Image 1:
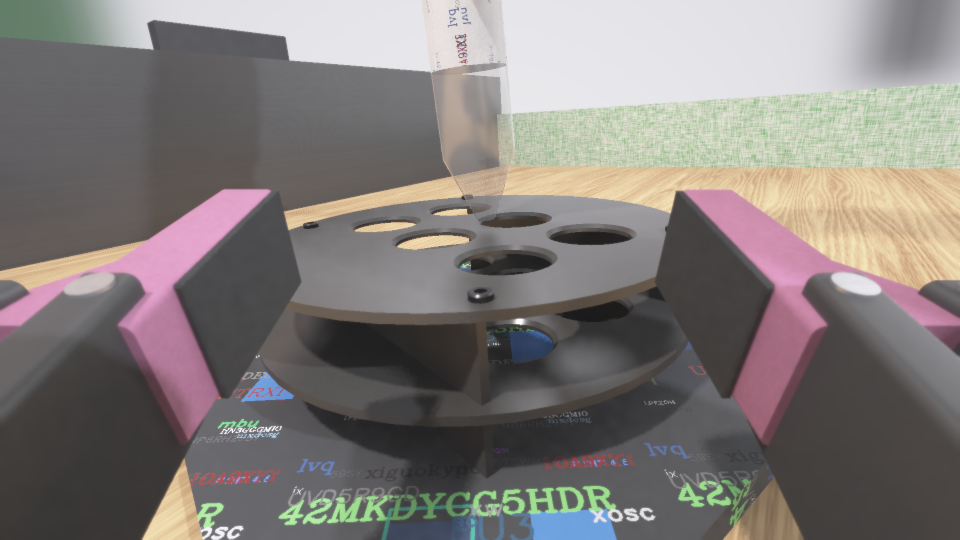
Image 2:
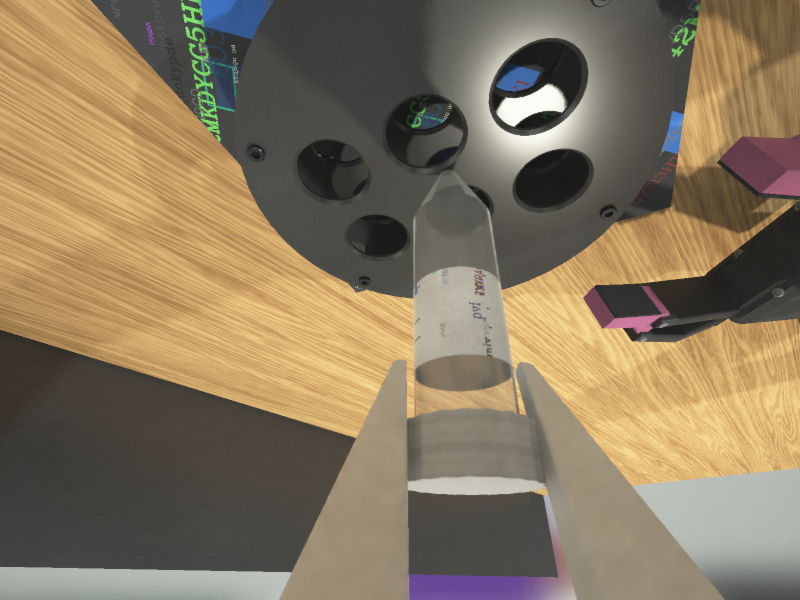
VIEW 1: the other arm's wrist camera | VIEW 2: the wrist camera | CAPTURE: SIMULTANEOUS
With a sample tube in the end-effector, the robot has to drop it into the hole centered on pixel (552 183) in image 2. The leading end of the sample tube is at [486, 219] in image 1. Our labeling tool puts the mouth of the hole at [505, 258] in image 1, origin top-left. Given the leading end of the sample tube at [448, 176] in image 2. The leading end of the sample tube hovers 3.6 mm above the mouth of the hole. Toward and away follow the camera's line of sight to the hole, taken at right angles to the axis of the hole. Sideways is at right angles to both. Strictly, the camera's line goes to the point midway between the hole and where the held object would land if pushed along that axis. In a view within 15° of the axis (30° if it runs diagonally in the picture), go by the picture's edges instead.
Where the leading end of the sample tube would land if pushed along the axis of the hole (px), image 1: [486, 227]
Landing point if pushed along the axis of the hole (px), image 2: [447, 171]
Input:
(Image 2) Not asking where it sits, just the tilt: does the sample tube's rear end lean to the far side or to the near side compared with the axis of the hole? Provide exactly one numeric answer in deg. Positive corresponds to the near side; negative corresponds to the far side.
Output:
-3
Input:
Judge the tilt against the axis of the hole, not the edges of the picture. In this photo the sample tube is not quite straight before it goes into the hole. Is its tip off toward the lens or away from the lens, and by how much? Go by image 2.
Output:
Toward the lens, 3°
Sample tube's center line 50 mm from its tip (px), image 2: [455, 276]
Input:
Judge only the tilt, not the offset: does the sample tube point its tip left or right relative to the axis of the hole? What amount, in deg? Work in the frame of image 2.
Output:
Right, 1 degree
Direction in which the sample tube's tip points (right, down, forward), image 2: [0.02, -0.84, 0.54]
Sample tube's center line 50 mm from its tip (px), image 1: [471, 88]
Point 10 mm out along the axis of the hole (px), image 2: [557, 198]
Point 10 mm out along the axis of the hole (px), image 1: [503, 227]
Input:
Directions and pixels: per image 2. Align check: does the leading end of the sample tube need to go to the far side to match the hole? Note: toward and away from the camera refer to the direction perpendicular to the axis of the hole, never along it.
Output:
Yes
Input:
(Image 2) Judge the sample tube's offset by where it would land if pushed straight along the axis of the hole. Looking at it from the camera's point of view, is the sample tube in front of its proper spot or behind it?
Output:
front
